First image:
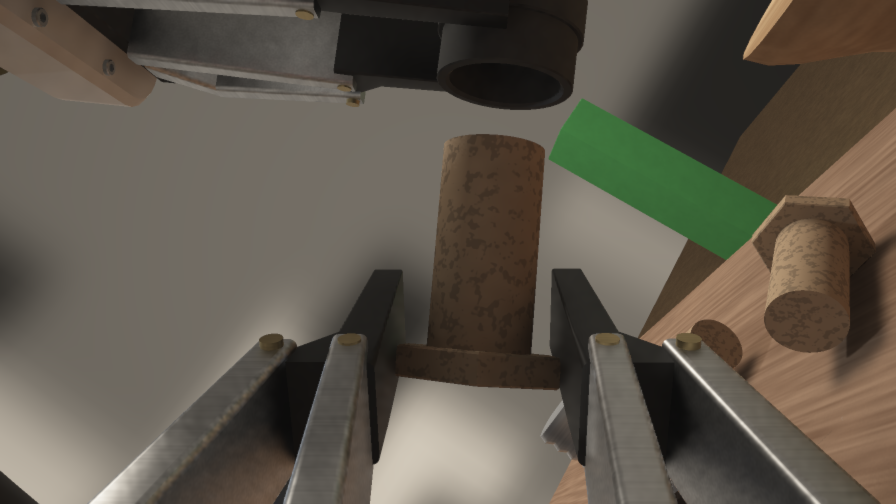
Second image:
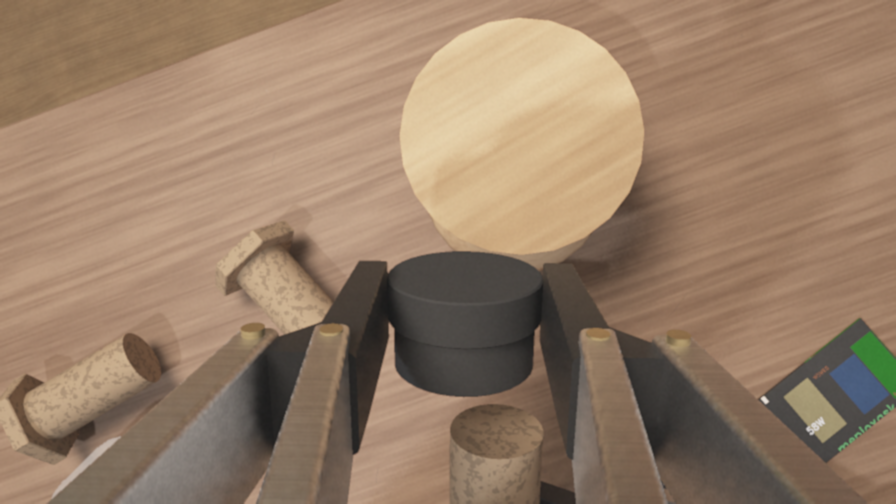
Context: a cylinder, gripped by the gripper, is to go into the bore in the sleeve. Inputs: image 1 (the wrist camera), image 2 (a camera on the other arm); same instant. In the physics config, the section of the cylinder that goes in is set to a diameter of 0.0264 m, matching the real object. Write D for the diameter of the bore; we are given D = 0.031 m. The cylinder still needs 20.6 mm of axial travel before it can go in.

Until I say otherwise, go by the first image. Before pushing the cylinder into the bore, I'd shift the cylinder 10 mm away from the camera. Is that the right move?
No. Swing the cylinder's back end 2 deg left, pivoting on its tip. Then make that move, and guide it straight in.
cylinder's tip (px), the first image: [494, 149]
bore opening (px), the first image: [504, 87]
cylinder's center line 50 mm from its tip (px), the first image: [479, 342]
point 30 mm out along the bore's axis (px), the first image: [491, 192]
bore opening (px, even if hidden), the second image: [463, 362]
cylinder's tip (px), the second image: [496, 429]
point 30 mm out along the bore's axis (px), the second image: [462, 456]
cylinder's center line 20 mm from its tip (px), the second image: [494, 487]
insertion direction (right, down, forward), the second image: [0.01, -0.95, -0.31]
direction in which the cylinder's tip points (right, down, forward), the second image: [0.00, -0.94, -0.35]
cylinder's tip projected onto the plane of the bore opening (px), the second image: [498, 364]
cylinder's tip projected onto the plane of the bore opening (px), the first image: [503, 73]
